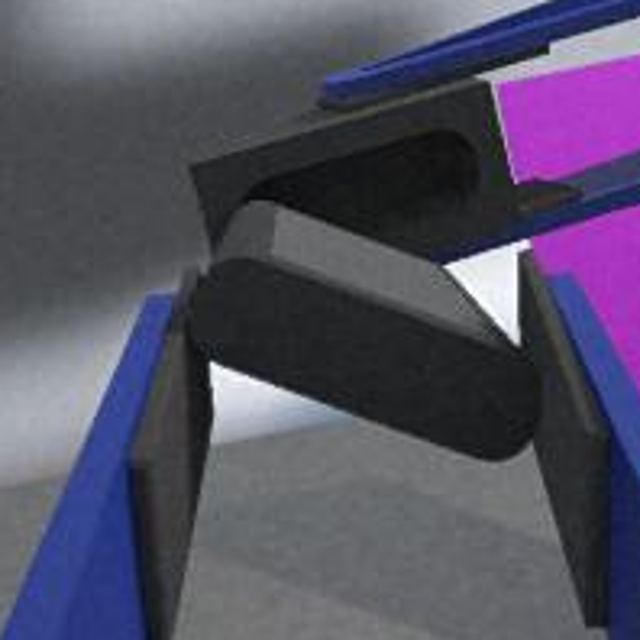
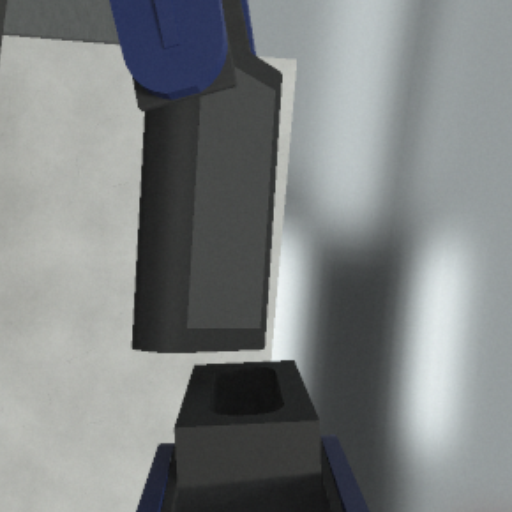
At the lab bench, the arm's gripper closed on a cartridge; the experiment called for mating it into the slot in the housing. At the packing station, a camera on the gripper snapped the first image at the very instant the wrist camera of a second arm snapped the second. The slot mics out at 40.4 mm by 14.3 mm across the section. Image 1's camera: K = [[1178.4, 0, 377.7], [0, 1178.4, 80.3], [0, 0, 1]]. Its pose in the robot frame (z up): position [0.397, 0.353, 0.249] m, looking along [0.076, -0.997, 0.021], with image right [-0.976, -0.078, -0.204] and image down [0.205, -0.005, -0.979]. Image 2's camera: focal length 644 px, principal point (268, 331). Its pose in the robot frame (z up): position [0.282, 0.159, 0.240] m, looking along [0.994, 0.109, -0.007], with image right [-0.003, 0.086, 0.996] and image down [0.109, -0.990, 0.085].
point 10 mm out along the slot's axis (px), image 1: (374, 205)
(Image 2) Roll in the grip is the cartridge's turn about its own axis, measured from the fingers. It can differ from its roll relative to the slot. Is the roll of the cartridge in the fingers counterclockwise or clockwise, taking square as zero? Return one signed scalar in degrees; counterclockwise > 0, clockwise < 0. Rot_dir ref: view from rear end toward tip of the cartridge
-24
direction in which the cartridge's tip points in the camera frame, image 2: [-0.06, 1.00, 0.04]
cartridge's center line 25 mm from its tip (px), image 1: (350, 295)
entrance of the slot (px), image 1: (362, 195)
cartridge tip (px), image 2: (203, 349)
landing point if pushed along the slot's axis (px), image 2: (205, 381)
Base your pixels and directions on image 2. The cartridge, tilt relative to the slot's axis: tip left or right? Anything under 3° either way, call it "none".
left
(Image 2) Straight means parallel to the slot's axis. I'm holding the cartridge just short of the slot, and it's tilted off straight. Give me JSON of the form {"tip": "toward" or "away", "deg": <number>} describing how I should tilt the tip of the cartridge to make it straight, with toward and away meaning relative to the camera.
{"tip": "away", "deg": 7}
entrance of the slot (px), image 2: (245, 387)
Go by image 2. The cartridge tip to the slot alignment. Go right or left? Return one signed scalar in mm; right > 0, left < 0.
+8.5
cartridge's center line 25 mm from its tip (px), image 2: (210, 234)
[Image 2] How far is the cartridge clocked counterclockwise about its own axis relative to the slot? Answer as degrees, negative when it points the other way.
-36
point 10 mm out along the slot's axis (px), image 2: (243, 340)
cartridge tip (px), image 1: (342, 268)
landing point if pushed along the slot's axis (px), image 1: (334, 258)
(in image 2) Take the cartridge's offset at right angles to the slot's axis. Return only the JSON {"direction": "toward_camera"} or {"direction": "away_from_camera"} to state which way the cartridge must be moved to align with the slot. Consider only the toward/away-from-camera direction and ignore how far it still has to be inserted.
{"direction": "toward_camera"}
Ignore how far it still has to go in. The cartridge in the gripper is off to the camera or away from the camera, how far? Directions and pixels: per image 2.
Away from the camera, 7.2 mm.
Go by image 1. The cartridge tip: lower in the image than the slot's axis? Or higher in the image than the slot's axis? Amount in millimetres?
10.2 mm lower
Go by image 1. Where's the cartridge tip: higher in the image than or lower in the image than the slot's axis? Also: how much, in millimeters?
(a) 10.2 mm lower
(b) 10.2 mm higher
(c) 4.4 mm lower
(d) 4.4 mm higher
a
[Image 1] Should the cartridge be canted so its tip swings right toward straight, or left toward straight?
Left
